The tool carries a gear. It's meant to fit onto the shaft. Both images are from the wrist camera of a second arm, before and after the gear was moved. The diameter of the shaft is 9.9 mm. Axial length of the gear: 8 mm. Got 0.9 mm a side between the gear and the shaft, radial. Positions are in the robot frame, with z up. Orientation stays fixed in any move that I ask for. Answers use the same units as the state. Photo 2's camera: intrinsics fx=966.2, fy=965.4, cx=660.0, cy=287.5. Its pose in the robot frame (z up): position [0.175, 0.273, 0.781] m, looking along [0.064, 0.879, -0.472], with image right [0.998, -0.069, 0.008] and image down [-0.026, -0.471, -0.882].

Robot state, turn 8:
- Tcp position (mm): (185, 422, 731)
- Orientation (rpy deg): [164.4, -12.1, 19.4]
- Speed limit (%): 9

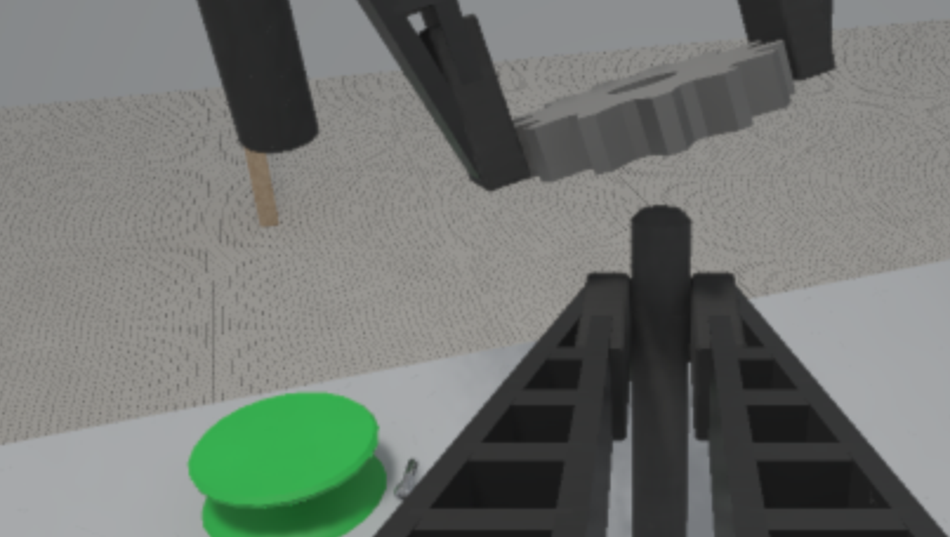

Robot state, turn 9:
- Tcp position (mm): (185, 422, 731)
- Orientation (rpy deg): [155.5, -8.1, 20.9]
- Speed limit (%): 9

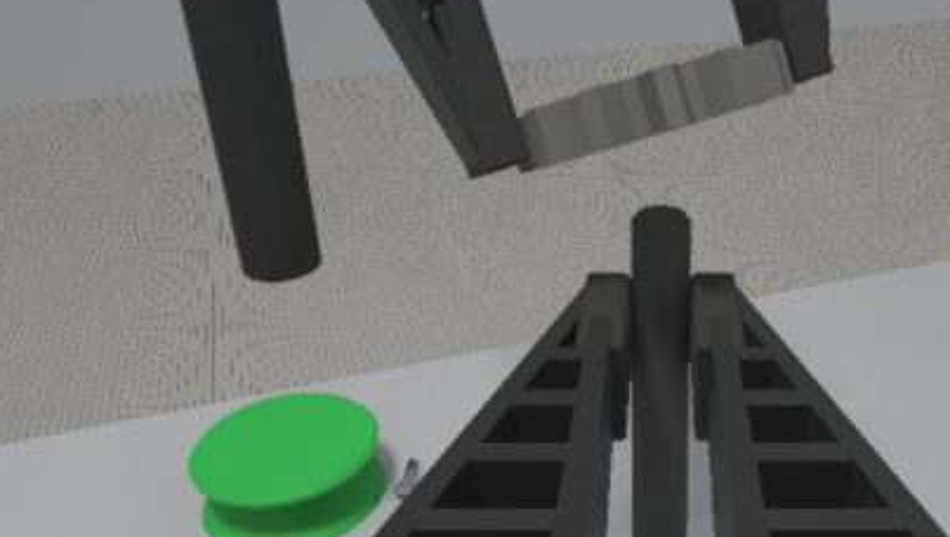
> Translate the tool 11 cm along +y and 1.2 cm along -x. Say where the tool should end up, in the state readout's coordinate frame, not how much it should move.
(173, 532, 731)
